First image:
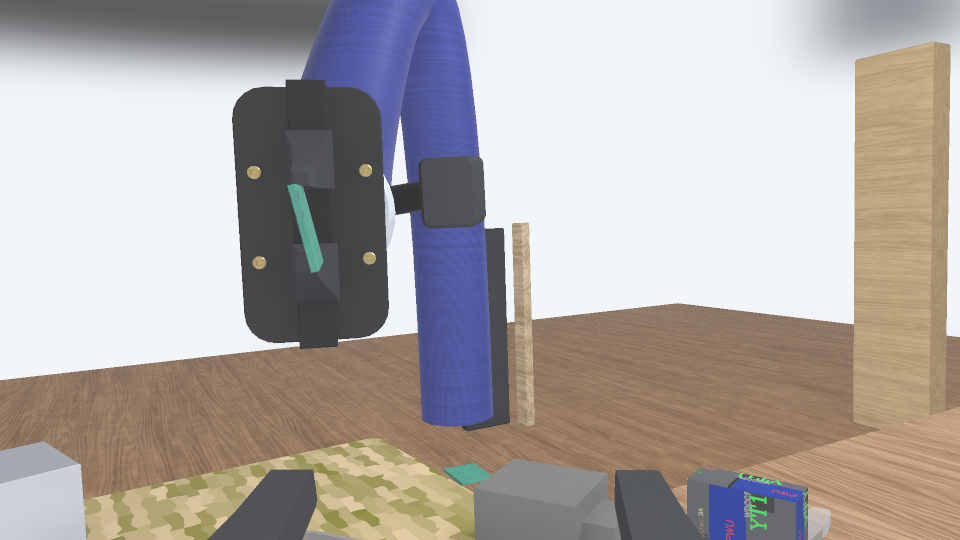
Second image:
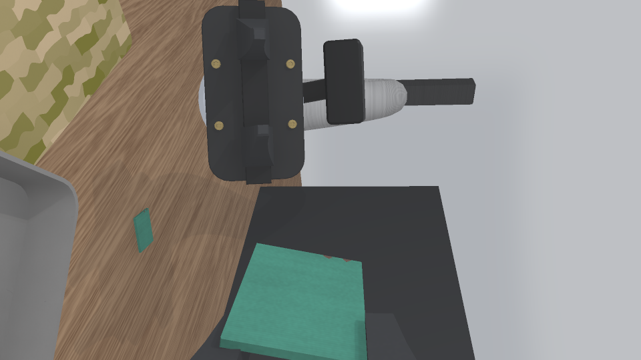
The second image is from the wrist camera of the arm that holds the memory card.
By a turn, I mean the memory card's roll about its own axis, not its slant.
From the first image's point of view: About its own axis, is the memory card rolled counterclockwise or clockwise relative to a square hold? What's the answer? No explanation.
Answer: Counterclockwise
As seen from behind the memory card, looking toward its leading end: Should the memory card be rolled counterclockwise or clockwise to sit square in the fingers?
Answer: Counterclockwise
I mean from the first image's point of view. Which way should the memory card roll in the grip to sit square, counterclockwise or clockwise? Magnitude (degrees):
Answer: 12.1° clockwise
